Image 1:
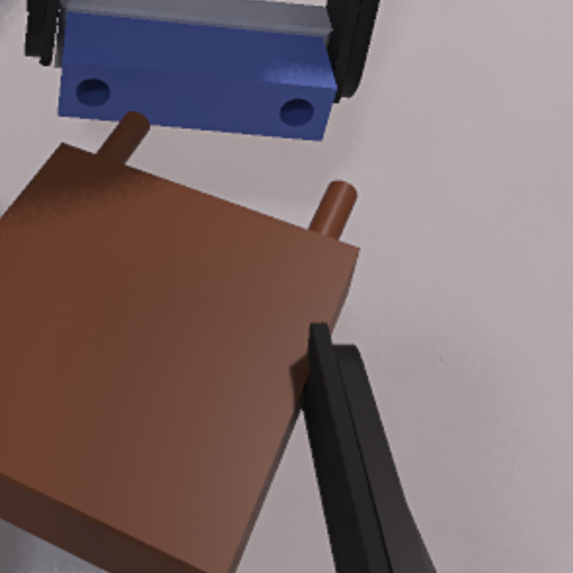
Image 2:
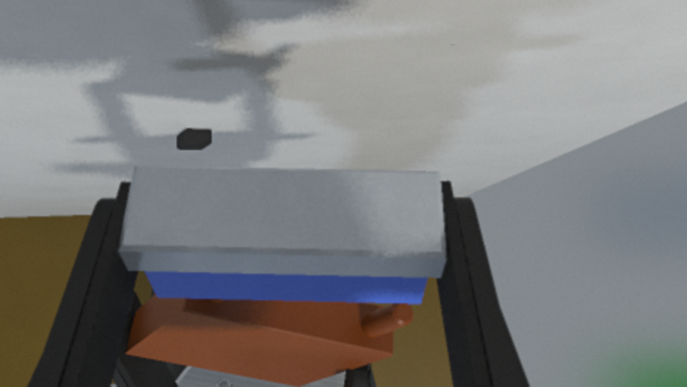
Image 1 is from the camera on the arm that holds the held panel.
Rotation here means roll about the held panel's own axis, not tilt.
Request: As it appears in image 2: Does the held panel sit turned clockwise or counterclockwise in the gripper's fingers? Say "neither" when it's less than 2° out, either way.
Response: counterclockwise

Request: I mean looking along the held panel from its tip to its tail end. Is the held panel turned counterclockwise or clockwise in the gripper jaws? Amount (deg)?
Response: 4° counterclockwise

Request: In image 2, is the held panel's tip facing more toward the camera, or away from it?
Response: toward

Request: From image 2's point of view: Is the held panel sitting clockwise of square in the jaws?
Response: no

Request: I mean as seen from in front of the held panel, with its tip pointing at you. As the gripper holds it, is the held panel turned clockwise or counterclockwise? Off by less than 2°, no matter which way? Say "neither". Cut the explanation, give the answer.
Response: counterclockwise
